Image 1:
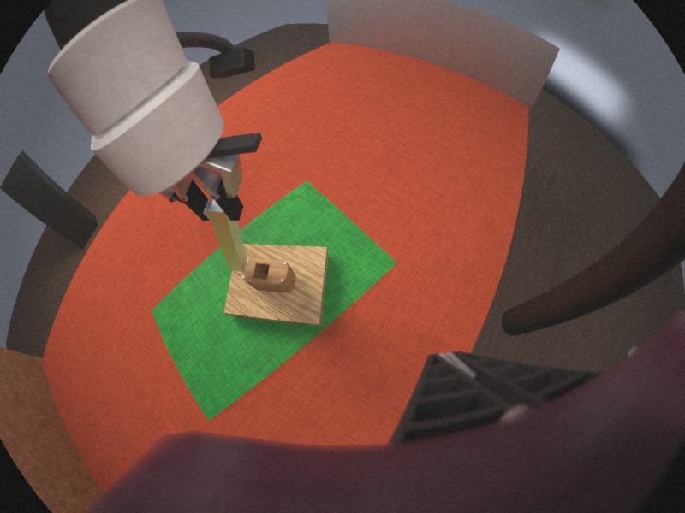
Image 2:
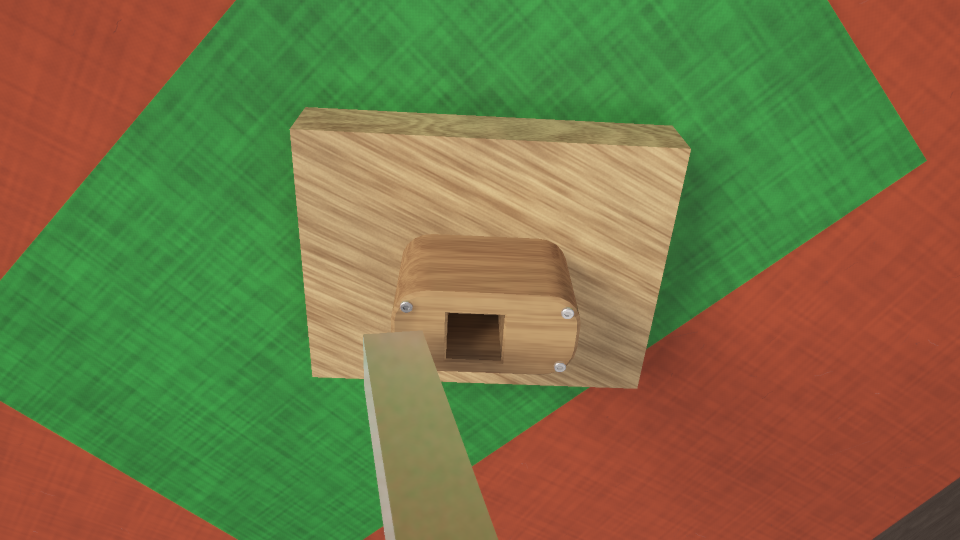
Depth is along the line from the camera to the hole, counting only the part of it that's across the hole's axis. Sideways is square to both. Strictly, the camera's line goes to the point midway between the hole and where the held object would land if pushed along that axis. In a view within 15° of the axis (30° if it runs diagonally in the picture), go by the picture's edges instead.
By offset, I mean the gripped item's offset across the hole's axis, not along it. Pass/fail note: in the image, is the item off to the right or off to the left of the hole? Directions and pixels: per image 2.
Off to the left

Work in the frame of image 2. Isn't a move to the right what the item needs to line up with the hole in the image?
Yes

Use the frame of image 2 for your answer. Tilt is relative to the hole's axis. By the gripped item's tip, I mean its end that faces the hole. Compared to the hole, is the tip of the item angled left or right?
Left.

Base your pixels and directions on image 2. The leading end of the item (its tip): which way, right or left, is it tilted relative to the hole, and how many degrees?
Left, 11°

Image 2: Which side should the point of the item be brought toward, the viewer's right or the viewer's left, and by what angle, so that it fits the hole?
The viewer's right, 11°

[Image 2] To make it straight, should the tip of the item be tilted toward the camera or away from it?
The tip should be tilted 12° toward the camera.

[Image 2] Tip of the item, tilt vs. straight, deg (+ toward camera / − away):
-12°

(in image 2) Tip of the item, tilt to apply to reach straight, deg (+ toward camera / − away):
12°
